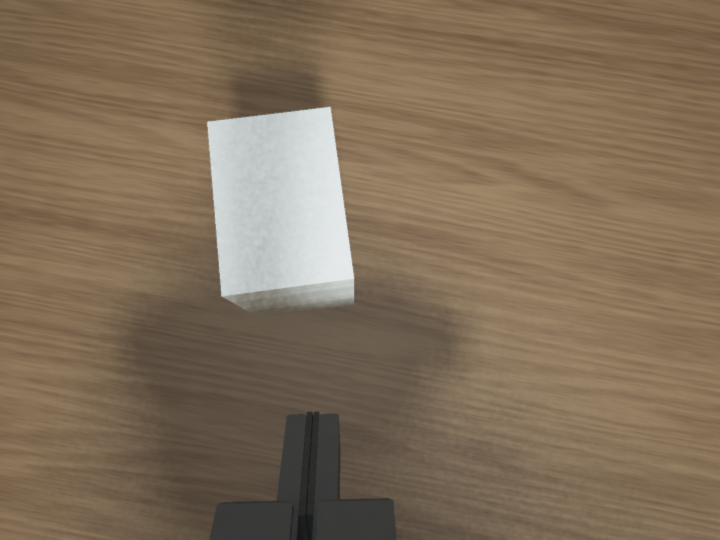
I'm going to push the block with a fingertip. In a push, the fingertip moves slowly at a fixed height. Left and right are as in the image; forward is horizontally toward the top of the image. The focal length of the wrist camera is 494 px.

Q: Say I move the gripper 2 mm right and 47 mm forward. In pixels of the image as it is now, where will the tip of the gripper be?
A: (324, 242)

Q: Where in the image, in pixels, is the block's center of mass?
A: (290, 225)

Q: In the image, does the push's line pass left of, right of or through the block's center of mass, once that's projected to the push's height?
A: Right of it

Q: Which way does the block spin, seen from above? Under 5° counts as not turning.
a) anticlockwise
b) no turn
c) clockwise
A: a
